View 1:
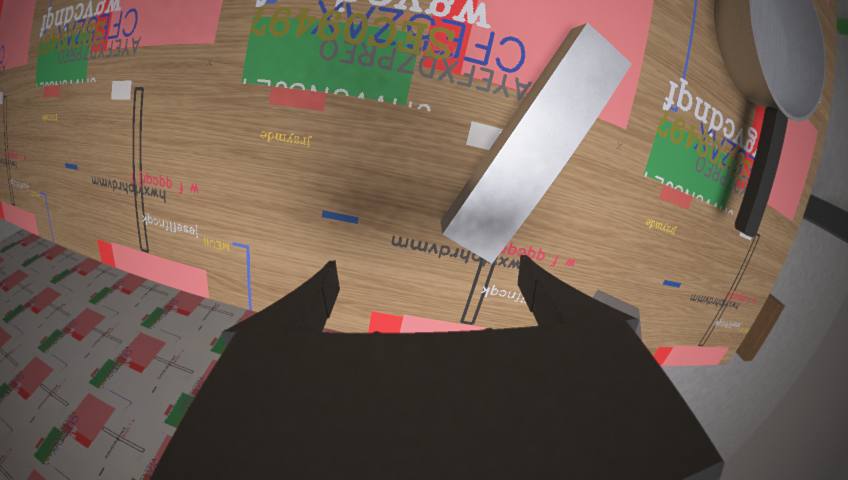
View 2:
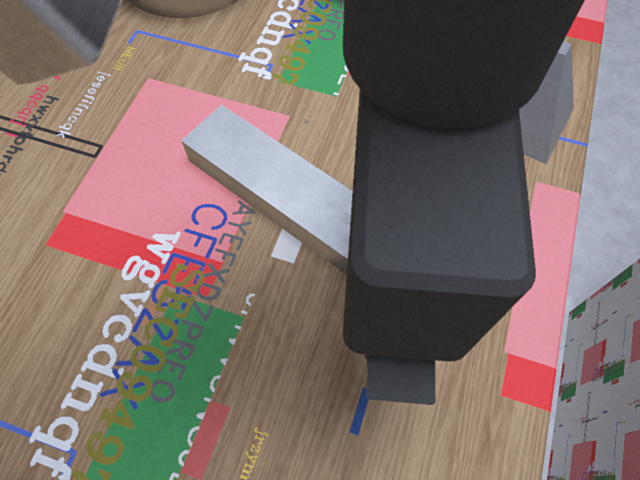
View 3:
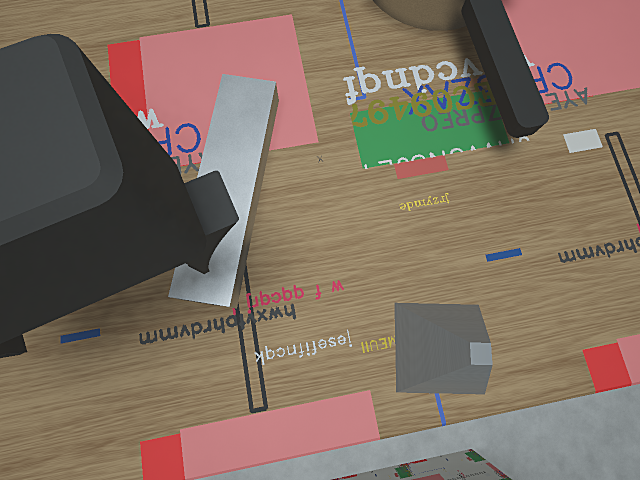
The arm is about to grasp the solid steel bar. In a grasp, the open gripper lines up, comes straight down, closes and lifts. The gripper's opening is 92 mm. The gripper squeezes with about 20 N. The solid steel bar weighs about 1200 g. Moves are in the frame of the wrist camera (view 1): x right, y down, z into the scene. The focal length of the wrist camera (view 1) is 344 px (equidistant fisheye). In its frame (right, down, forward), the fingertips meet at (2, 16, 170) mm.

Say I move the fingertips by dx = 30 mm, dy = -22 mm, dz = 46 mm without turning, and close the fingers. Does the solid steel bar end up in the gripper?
No

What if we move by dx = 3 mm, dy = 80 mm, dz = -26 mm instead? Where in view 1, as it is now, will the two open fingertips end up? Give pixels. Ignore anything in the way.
(340, 441) and (529, 434)

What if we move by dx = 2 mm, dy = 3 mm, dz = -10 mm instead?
(336, 283) and (527, 277)

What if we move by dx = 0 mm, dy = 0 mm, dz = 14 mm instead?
(344, 272) and (512, 267)

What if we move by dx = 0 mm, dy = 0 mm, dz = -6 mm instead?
(334, 276) and (521, 270)

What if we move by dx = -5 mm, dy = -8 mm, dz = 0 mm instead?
(328, 258) and (509, 253)

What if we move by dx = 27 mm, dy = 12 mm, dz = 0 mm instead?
(390, 298) and (566, 290)

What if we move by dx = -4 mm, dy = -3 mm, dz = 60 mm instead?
(354, 261) and (489, 257)

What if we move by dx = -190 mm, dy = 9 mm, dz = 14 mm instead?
(114, 274) and (199, 277)
